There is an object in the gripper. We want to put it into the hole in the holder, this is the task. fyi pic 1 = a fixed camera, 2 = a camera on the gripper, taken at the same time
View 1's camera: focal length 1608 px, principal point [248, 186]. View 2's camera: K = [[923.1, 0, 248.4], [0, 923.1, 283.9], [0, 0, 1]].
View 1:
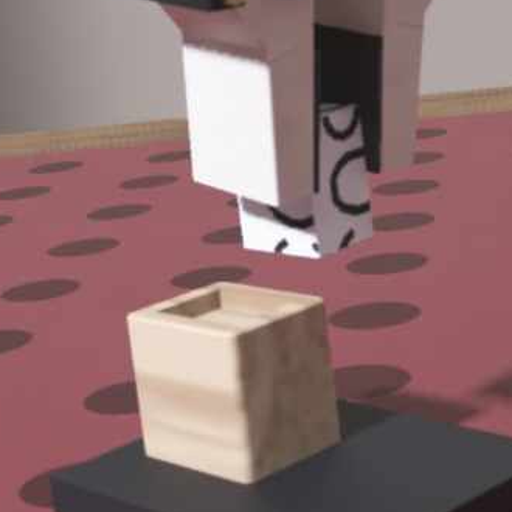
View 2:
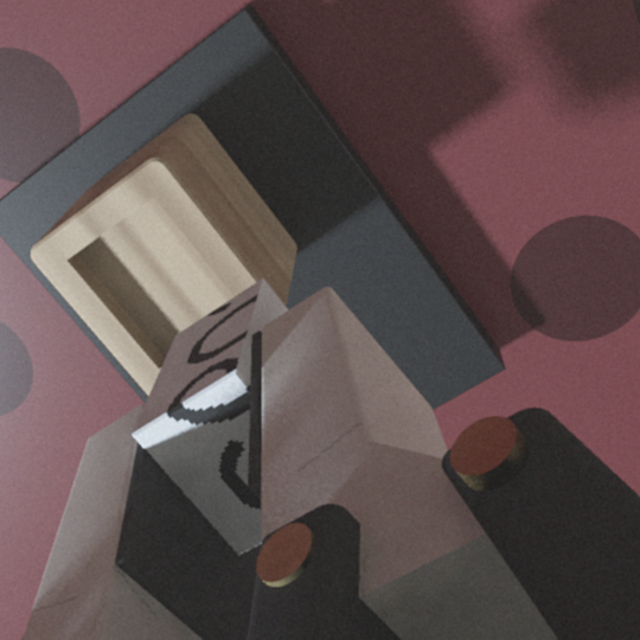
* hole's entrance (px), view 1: [224, 306]
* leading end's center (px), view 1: [309, 243]
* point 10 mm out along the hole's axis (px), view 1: [217, 250]
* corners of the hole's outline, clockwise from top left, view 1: [155, 311], [219, 288], [295, 301], [231, 325]
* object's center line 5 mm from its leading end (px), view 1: [305, 215]
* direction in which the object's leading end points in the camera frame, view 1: [0.13, 0.97, 0.21]
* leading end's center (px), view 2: [263, 360]
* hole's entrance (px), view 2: [156, 286]
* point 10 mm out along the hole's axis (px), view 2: [139, 318]
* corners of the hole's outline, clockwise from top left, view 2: [66, 260], [153, 196], [246, 312], [158, 369]
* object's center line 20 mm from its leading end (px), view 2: [240, 452]
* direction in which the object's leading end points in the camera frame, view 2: [0.13, -0.39, 0.91]
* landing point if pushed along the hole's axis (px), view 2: [270, 325]
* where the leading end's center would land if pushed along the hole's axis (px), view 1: [315, 301]
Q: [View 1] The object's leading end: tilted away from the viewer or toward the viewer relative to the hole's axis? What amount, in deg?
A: away, 1 deg
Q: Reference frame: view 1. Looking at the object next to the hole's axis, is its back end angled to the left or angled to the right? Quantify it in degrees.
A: left, 1 deg
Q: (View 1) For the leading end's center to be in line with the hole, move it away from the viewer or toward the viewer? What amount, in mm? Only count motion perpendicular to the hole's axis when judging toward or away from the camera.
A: away, 3.5 mm
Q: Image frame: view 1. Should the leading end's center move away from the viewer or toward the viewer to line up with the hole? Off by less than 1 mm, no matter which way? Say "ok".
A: away
